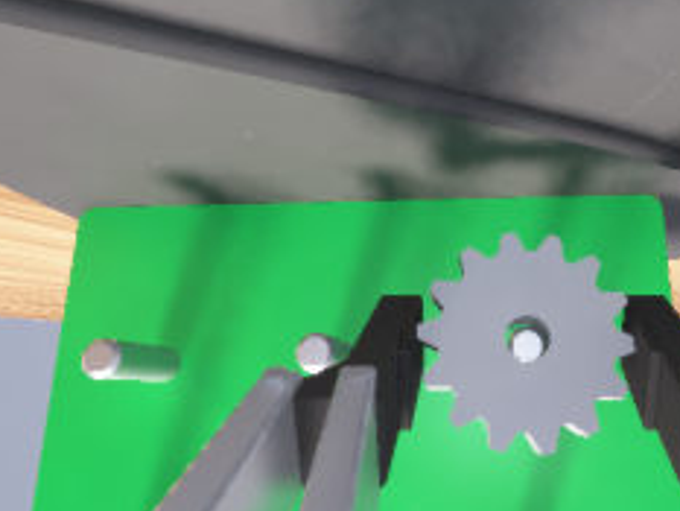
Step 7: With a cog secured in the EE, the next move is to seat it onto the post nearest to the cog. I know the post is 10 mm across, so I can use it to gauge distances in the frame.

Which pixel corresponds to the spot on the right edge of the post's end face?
(541, 345)

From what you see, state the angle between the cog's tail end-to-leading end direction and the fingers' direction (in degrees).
35 degrees

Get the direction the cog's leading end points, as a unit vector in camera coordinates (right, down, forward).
[-0.05, 0.30, 0.95]

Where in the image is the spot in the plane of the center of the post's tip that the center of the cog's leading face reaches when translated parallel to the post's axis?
(521, 344)

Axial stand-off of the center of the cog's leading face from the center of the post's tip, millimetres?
Can't tell exactly when looking along the axis: roughly 0 to 7 mm. A look from the side would help.

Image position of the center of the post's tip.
(527, 345)

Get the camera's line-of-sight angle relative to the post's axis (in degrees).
6 degrees

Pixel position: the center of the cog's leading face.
(521, 344)

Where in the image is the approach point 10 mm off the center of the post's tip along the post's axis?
(530, 342)

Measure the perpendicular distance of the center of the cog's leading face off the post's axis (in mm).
2 mm
